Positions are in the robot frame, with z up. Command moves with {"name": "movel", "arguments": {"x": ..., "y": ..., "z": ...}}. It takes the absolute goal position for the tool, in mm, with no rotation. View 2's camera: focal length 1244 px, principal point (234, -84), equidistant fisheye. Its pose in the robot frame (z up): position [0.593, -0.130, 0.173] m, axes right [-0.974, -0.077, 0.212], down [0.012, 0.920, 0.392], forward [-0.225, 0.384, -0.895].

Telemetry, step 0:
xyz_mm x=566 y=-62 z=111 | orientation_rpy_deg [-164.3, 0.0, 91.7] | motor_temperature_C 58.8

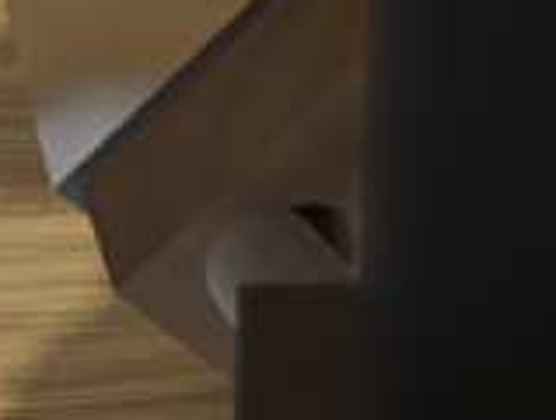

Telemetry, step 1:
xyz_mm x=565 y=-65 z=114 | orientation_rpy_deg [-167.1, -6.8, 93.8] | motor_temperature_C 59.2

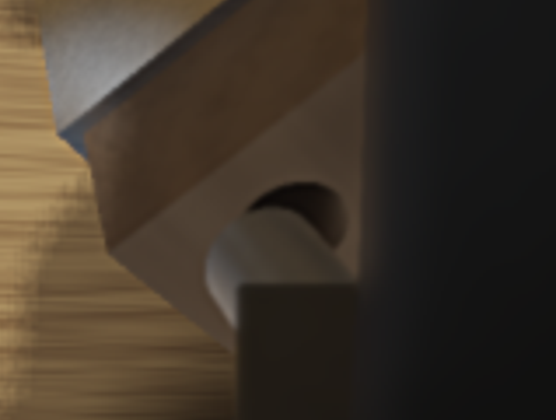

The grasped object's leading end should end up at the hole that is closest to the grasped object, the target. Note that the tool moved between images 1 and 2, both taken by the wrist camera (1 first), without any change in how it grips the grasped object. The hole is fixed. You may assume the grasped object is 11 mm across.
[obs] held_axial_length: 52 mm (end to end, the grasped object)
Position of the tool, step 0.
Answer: x=566 y=-62 z=111
